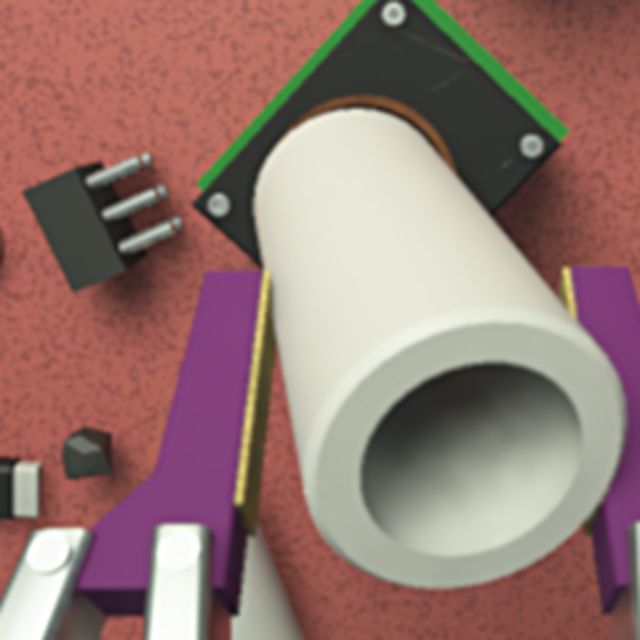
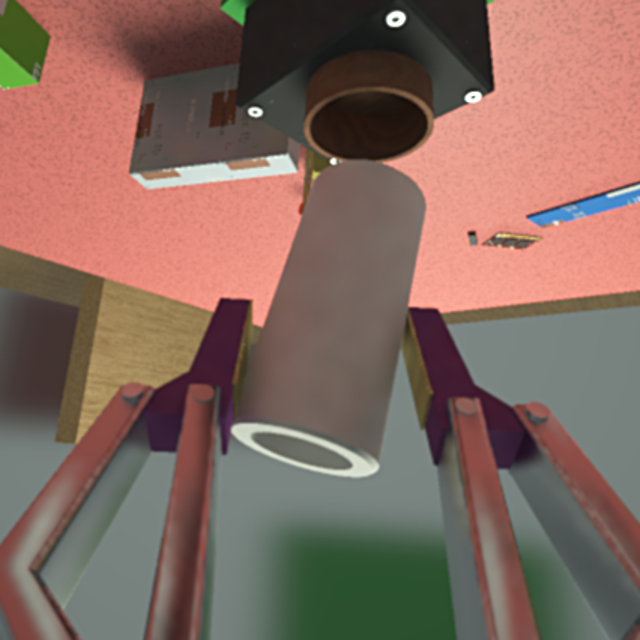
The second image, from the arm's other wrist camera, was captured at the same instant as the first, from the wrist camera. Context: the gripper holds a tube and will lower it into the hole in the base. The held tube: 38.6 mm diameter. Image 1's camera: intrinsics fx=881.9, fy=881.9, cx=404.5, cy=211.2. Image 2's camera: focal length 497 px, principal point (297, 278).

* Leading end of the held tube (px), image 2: (367, 203)
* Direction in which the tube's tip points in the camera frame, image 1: [-0.22, -0.36, 0.91]
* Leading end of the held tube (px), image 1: (352, 203)
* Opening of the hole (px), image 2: (368, 130)
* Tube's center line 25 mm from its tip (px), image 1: (376, 255)
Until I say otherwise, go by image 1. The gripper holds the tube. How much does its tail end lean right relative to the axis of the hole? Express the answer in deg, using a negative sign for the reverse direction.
13
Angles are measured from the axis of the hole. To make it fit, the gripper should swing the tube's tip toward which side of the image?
Right
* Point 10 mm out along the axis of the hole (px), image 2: (367, 155)
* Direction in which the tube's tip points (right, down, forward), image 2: [0.27, -0.82, 0.51]
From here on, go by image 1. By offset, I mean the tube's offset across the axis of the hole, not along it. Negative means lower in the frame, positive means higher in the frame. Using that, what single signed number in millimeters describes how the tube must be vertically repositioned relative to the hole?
-1.6 mm
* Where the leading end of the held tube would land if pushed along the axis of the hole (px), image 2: (367, 132)
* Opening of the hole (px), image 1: (361, 193)
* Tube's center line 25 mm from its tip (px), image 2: (351, 263)
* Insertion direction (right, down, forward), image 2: [0.05, -0.95, 0.31]
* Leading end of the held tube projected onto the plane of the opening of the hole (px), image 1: (360, 186)
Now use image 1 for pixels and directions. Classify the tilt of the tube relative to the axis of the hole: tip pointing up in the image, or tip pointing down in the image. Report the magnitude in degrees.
13° up
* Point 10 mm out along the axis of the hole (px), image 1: (358, 199)
